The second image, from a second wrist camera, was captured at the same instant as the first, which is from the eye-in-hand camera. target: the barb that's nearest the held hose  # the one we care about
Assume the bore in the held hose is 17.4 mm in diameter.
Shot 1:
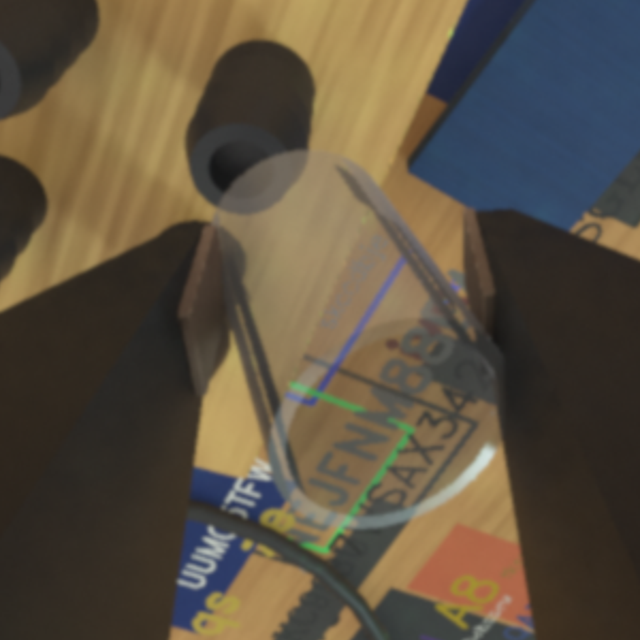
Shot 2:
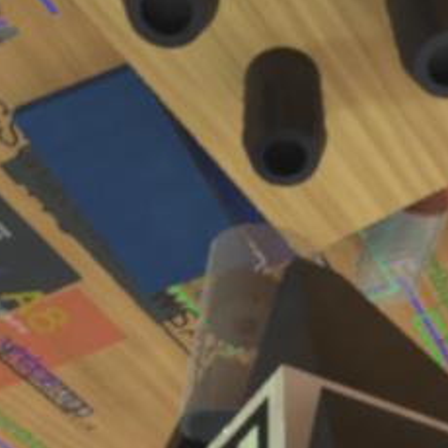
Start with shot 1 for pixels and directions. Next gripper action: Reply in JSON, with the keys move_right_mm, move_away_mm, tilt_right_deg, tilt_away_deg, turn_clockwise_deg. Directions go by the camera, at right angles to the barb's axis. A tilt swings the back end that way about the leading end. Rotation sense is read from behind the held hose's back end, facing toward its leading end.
{"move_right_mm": -8.3, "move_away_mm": 3.4, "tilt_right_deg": -15, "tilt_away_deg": 6, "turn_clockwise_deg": 0}
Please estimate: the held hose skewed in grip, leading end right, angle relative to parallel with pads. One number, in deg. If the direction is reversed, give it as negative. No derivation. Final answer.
-16.2
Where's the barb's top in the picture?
[241, 170]
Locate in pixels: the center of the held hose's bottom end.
[300, 232]
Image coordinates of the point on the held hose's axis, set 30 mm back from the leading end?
[383, 401]
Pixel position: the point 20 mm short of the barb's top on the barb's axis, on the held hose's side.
[219, 251]
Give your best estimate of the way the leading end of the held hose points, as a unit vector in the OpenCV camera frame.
[-0.33, -0.39, 0.86]
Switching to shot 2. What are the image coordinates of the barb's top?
[285, 158]
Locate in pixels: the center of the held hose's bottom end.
[266, 255]
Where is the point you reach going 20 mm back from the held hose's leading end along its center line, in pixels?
[252, 355]
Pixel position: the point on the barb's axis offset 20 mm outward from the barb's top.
[287, 225]
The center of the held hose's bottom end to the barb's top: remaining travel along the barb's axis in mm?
18.5 mm
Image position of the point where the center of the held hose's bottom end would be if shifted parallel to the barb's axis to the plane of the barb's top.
[266, 193]
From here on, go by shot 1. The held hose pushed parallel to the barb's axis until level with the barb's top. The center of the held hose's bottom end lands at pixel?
[308, 159]
